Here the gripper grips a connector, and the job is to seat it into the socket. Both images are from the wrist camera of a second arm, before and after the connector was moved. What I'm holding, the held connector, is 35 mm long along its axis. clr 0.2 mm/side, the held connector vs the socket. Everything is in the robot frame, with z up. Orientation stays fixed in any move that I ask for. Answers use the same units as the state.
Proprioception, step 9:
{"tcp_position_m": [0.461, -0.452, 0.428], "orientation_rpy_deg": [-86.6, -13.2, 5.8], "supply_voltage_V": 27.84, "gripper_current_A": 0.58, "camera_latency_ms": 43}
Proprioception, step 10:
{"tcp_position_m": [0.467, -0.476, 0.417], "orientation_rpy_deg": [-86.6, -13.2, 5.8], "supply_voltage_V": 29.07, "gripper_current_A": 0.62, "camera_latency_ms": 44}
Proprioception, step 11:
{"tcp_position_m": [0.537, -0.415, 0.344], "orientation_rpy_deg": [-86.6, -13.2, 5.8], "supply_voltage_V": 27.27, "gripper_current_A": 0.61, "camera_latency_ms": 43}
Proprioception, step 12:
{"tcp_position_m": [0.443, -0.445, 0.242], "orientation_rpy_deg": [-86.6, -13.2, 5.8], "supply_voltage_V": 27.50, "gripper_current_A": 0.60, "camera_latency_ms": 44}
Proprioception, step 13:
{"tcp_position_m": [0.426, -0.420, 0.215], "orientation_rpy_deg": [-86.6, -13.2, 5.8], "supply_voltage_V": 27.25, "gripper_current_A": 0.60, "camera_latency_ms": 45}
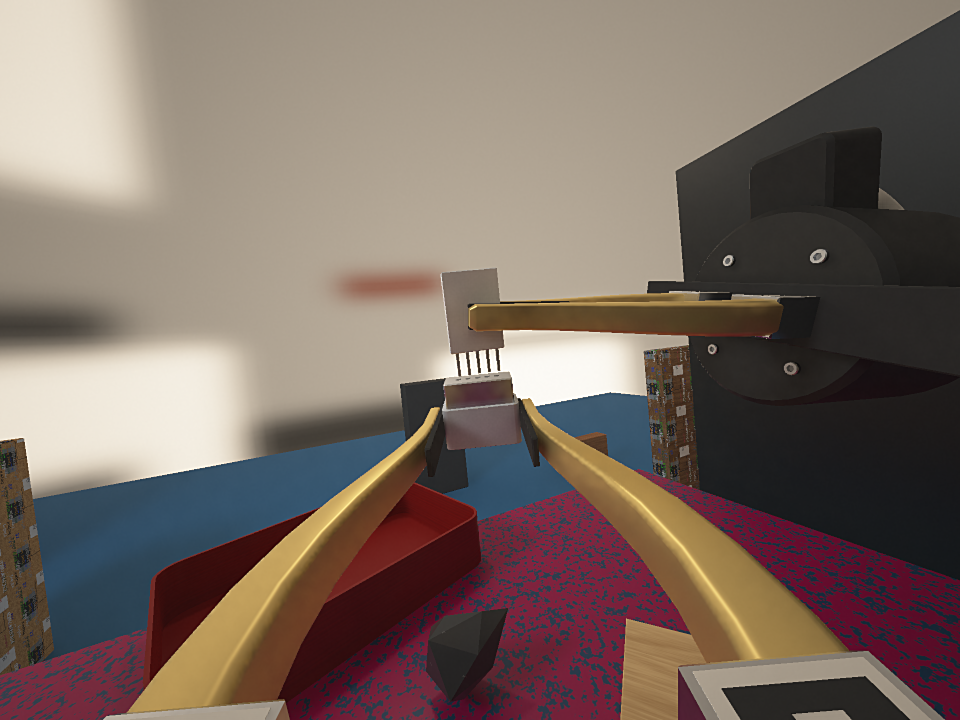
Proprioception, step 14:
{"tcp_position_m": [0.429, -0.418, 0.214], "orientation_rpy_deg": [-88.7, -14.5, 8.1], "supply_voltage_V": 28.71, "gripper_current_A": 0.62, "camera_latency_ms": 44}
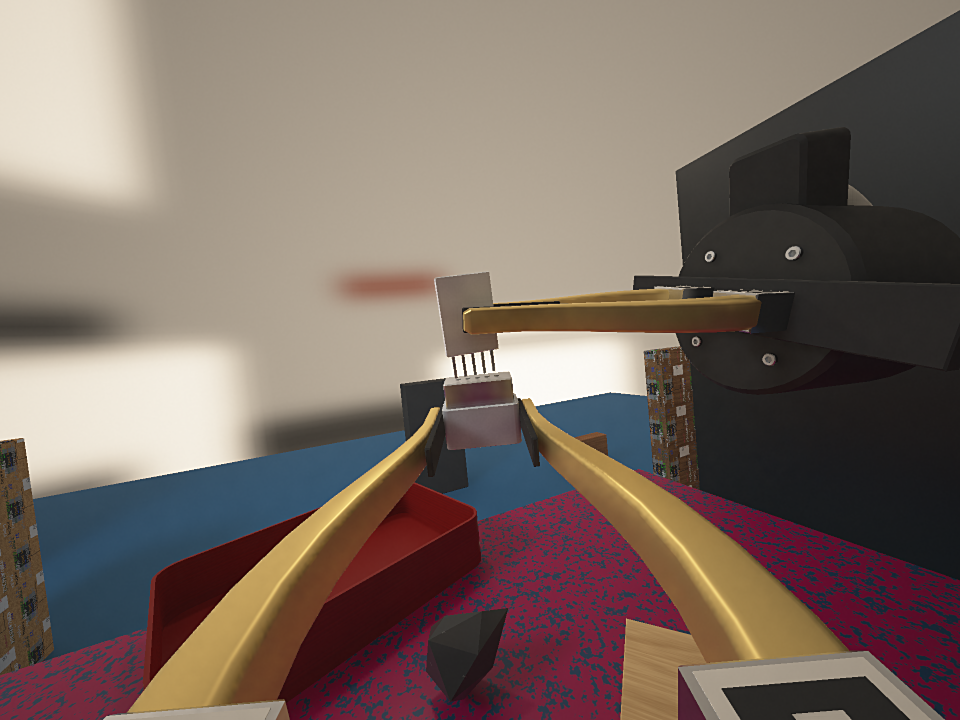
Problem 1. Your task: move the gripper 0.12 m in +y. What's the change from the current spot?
[0.000, 0.120, 0.000]
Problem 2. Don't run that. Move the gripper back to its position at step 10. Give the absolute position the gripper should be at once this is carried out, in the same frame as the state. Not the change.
[0.467, -0.476, 0.417]
